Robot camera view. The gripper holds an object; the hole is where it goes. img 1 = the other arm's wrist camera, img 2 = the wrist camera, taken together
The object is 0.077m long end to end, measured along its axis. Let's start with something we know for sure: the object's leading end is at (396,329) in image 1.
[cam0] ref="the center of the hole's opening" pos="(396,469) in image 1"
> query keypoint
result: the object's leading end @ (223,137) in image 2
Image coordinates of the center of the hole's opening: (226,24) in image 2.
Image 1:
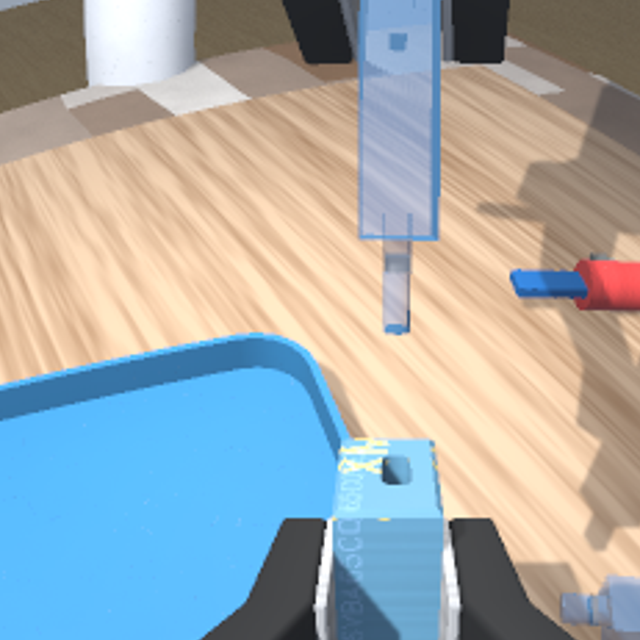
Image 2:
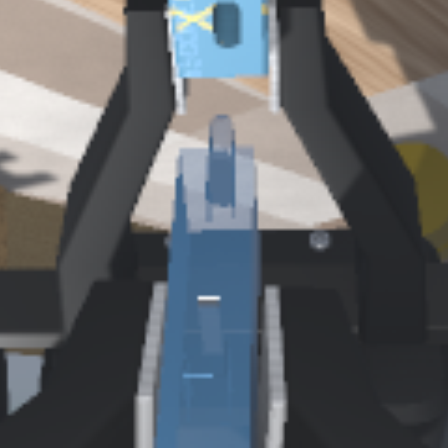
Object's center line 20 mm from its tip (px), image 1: (397,168)
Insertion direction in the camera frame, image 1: [0.00, 0.87, 0.49]
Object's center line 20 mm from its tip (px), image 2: (218,243)
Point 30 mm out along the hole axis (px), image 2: (220,178)
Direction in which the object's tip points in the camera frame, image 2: [0.01, -0.74, 0.68]
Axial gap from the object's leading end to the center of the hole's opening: 20.8 mm
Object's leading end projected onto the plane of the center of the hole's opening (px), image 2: (227,36)
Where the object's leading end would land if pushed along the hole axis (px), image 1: (395,477)

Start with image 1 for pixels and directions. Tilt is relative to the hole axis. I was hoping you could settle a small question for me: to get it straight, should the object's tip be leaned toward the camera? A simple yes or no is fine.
No

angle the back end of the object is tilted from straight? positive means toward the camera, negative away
-7°

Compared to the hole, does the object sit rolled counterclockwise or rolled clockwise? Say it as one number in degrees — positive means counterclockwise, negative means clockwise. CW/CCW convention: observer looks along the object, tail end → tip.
1
